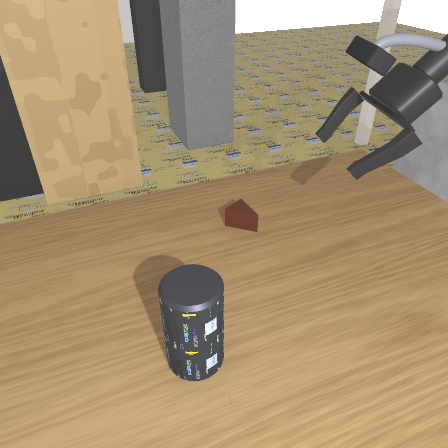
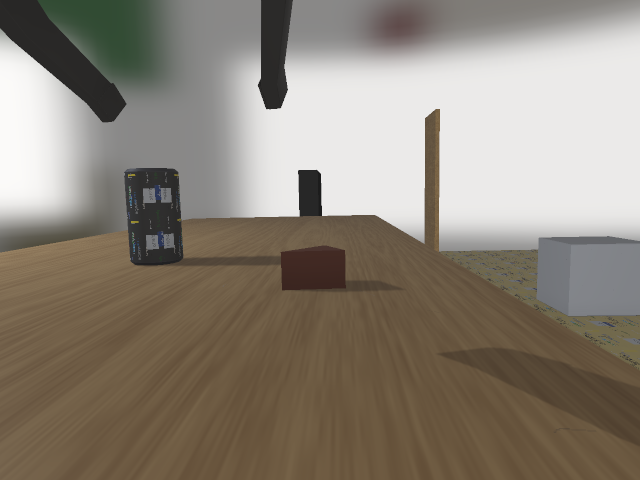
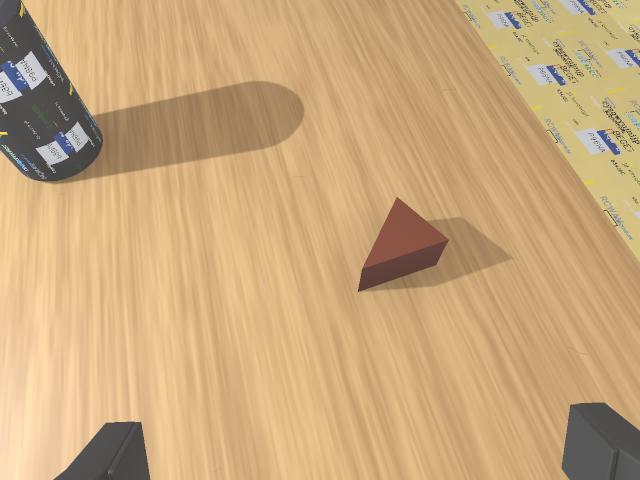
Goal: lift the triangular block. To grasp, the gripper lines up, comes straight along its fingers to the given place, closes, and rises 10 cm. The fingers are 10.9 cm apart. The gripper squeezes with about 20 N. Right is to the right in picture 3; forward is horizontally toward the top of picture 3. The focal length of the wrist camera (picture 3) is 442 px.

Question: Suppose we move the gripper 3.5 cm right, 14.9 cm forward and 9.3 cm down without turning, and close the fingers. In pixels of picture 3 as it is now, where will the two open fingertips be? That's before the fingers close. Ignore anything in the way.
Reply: (304, 193) and (482, 188)

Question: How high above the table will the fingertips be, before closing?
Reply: 5.1 cm

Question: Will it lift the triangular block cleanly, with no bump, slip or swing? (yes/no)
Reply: no
